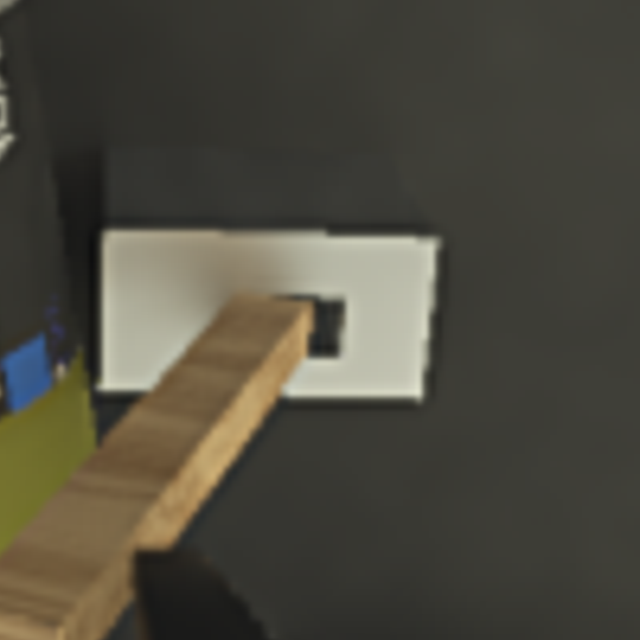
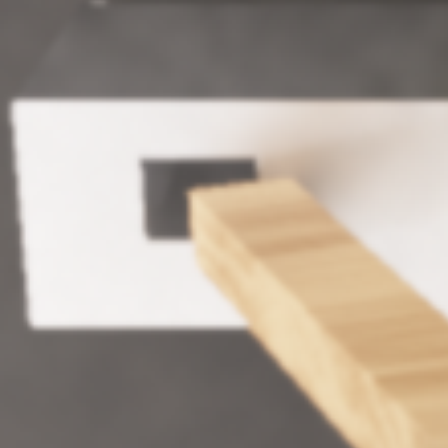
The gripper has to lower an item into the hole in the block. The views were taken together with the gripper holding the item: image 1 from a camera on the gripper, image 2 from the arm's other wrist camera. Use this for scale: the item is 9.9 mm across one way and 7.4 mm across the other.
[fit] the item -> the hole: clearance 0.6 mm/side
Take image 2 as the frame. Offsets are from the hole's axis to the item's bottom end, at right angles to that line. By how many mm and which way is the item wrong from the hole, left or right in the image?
4 mm right
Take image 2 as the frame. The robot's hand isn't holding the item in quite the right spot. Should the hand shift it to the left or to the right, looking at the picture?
It should shift it to the left.
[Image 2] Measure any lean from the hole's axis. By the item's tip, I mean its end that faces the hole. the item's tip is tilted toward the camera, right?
no
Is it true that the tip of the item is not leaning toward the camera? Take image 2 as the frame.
Yes
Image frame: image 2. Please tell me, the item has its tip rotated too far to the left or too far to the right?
Too far to the left.
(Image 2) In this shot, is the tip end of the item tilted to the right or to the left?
It's tilted to the left.
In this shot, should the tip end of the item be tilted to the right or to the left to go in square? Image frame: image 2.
It should be tilted to the right.
